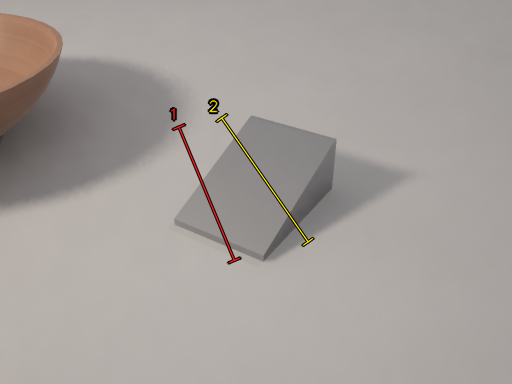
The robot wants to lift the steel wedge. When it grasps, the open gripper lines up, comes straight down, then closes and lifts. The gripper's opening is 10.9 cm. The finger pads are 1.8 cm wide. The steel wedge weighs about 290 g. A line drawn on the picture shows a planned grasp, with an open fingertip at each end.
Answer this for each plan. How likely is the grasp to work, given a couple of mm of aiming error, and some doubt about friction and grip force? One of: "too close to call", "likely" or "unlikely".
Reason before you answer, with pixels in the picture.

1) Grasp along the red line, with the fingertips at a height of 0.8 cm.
Open fingertips: [178, 127] and [234, 260]
Way in: clear.
The fingers overlap it by 0.7 cm from their tips.
They meet a corner or a slope.
That's too steep for friction to hold.
Answer: unlikely
